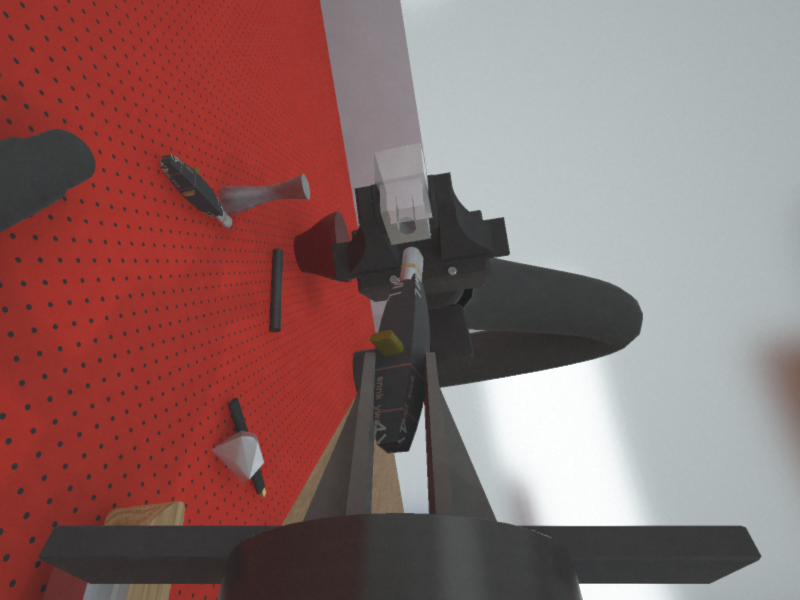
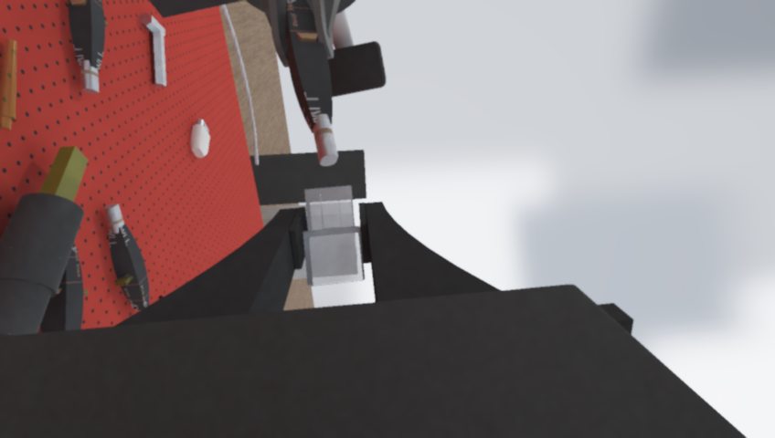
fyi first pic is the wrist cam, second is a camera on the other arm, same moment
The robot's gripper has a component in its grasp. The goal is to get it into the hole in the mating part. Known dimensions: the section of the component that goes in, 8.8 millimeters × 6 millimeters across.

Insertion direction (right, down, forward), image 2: [0.11, 0.99, -0.13]
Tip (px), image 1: (413, 255)
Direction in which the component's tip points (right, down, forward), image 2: [0.23, 0.93, -0.28]
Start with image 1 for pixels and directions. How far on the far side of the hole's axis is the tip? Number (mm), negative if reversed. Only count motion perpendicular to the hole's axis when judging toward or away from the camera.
4.2
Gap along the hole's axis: 10.6 mm
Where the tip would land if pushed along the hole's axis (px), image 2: (331, 190)
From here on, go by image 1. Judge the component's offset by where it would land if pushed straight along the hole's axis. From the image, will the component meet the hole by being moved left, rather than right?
Yes
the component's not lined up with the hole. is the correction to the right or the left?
to the left
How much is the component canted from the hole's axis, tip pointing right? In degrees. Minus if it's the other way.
8
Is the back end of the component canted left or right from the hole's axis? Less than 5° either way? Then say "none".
Left
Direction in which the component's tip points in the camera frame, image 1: [0.09, -0.76, 0.65]
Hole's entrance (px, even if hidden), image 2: (329, 193)
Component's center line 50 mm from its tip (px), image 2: (303, 43)
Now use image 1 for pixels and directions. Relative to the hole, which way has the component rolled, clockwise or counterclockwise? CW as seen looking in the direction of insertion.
Counterclockwise
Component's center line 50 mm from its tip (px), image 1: (400, 376)
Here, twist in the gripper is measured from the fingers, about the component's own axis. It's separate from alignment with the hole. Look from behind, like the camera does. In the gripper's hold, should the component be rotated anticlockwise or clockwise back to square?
It should be rotated clockwise by 26 degrees.
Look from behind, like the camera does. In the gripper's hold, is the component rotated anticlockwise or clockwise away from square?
It's rotated anticlockwise by 26 degrees.
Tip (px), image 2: (328, 160)
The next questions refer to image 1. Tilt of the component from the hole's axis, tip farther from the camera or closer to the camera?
Farther
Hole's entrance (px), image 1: (406, 226)
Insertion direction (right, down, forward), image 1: [-0.05, -0.84, 0.54]
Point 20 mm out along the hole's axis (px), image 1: (409, 269)
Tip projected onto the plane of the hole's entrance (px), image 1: (411, 233)
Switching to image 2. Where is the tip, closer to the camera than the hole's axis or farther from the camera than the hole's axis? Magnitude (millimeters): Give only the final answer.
Closer, 4.4 mm
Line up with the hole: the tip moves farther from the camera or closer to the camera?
Farther
